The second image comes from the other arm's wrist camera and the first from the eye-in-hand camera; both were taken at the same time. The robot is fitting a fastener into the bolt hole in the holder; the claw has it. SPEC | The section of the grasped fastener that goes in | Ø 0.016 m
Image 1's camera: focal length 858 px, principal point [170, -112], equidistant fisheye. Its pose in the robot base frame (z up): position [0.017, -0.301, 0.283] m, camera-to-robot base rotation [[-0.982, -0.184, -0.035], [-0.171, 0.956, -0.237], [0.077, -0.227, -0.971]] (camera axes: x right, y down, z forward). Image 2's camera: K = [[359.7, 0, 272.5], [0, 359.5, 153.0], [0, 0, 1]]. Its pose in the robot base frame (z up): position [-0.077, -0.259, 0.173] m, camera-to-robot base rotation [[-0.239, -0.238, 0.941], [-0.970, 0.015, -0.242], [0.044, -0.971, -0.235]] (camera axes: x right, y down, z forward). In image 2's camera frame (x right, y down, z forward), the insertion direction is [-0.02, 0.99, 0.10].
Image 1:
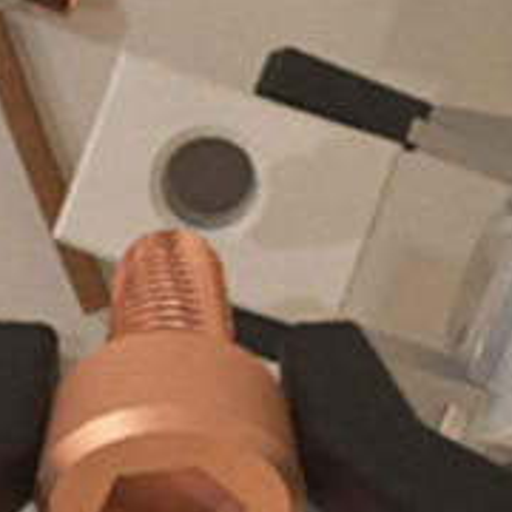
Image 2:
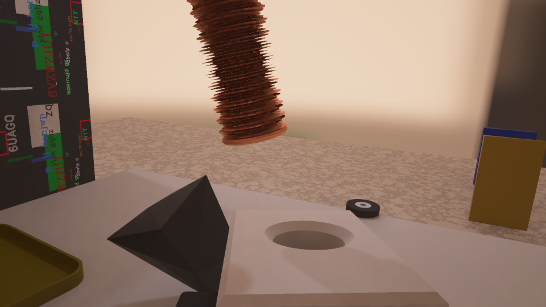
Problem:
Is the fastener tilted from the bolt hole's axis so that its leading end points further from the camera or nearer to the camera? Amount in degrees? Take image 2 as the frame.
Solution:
9° further
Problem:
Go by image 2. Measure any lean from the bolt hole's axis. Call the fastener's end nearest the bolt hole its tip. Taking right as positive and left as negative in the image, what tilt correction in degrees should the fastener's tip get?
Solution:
-12°
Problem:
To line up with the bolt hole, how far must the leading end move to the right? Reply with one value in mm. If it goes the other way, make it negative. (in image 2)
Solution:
12.9
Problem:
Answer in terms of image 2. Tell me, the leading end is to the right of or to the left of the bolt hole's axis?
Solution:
Left
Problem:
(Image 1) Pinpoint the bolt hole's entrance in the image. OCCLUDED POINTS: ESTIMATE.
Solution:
[209, 184]
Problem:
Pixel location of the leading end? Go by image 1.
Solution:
[170, 275]
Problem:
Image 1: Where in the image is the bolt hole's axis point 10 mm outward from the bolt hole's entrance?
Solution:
[209, 189]
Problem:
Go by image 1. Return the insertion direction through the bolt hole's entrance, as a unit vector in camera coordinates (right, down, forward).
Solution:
[0.05, 0.26, 0.96]
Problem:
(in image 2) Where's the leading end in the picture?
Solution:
[255, 136]
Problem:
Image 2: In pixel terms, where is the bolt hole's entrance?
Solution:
[308, 233]
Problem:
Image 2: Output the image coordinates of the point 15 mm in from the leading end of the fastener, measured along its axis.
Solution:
[240, 70]
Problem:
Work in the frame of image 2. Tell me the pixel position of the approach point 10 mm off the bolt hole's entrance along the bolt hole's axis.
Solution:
[310, 191]
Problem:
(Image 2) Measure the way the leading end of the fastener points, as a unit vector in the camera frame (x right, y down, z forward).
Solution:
[0.20, 0.95, 0.25]
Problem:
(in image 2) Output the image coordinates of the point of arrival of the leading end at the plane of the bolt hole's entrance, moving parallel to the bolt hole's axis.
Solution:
[253, 232]
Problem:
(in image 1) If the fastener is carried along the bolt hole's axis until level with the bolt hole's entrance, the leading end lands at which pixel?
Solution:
[177, 250]
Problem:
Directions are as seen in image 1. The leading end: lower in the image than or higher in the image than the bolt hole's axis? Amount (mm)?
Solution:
11.7 mm lower
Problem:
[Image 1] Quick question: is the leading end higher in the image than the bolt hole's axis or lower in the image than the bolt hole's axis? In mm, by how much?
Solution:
11.7 mm lower
